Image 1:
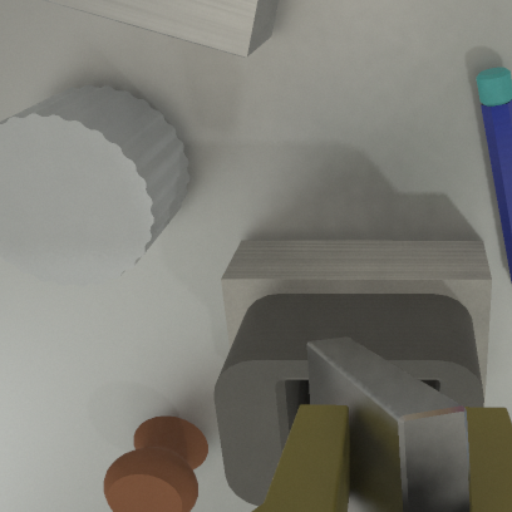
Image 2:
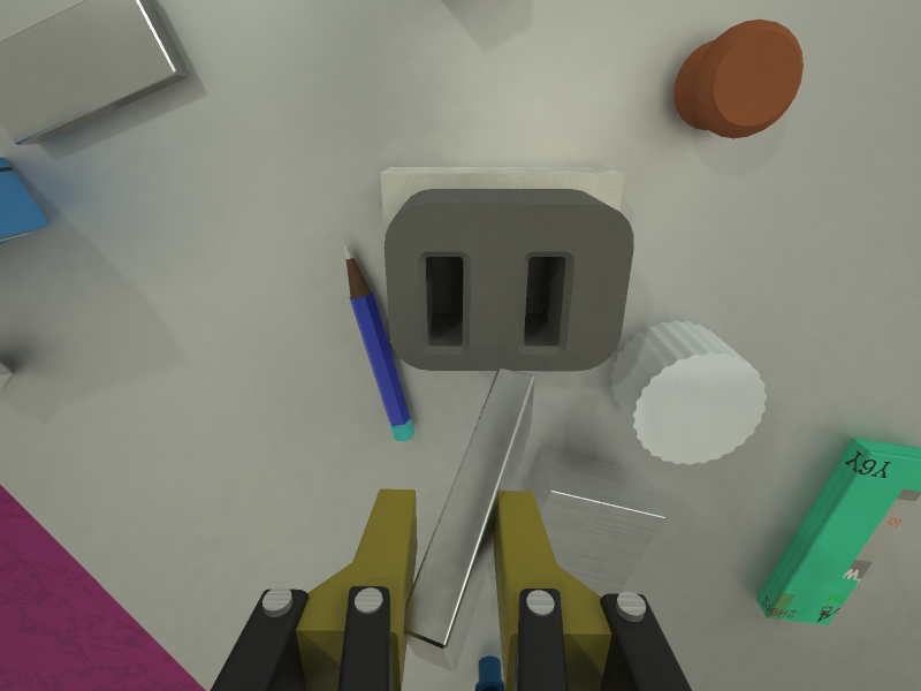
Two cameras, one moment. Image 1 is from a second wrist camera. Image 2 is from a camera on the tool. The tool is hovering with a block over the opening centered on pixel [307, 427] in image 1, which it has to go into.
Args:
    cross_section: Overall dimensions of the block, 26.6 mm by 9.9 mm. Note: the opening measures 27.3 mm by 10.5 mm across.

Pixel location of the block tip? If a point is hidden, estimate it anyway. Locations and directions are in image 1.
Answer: [331, 398]
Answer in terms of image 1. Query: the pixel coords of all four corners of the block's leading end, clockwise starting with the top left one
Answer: [308, 343], [347, 338], [353, 452], [315, 459]
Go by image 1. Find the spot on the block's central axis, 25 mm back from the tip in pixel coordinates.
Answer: [361, 430]
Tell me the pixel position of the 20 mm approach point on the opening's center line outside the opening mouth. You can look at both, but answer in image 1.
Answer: [294, 488]
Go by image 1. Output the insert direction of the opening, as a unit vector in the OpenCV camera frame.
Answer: [0.00, -0.40, 0.92]
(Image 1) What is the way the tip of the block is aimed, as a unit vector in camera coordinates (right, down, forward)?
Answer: [-0.34, 0.03, 0.94]
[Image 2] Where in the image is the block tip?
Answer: [515, 400]
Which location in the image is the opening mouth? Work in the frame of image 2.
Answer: [545, 305]
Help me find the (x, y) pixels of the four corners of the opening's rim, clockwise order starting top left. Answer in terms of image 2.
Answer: [529, 258], [567, 258], [559, 349], [524, 349]
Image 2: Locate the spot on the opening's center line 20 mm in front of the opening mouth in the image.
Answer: [557, 332]
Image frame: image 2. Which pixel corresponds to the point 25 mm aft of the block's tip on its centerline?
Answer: [488, 480]
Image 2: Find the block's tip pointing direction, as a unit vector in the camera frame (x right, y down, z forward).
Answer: [0.34, -0.72, 0.61]
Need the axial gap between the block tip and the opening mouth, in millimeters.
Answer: 15.5
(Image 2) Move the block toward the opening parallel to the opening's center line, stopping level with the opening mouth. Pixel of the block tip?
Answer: [510, 374]
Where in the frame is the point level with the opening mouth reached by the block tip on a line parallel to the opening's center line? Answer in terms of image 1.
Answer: [338, 356]
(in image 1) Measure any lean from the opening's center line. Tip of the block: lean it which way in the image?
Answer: Right
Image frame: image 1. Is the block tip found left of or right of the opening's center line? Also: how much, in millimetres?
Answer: 4.4 mm right
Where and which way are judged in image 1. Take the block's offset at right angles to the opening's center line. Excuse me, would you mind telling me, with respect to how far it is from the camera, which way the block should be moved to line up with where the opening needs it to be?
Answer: Farther from the camera
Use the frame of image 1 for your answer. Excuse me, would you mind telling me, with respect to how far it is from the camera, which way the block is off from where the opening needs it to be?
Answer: Too near the camera
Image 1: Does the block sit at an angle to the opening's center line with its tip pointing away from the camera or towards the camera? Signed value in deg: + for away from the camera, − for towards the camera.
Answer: 29
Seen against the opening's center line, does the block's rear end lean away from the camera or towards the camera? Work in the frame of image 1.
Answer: towards
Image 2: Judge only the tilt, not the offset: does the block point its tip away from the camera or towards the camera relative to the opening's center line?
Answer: towards
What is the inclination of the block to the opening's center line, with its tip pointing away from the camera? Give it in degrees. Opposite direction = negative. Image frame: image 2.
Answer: -18
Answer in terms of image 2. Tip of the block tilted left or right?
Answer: Right
